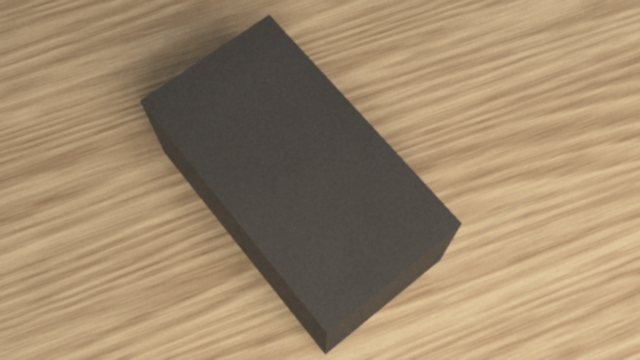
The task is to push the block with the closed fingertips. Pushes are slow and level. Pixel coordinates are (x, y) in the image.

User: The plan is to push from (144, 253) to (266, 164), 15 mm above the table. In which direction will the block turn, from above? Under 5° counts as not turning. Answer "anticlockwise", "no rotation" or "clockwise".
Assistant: clockwise
